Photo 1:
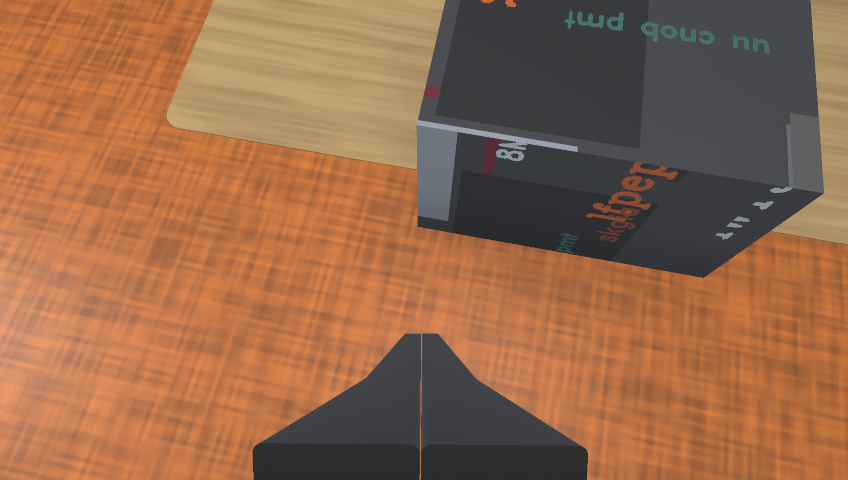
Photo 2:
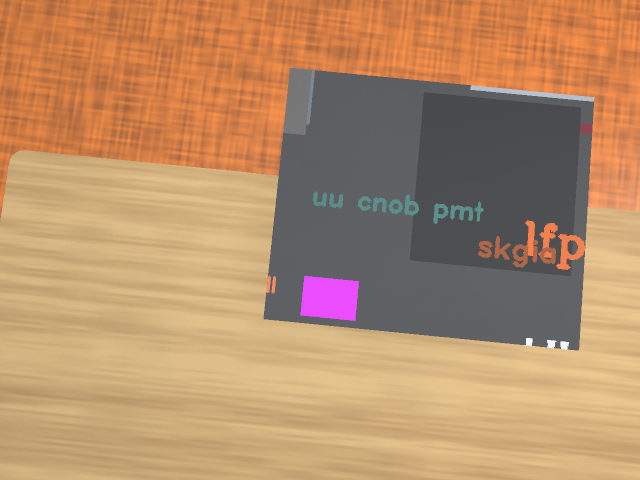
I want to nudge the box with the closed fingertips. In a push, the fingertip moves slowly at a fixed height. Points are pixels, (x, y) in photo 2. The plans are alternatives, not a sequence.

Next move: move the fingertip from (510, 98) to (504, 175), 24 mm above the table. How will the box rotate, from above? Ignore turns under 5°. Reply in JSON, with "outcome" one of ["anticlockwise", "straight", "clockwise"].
{"outcome": "clockwise"}

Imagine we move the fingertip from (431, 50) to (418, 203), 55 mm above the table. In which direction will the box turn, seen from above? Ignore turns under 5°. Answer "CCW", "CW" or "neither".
neither

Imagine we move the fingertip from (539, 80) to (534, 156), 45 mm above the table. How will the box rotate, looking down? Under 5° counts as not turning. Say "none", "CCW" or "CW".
CW

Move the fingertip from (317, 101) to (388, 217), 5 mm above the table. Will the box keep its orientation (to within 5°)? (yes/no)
no

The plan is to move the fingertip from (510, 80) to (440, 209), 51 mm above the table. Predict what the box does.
It slides, and turns clockwise by about 10° (seen from above).
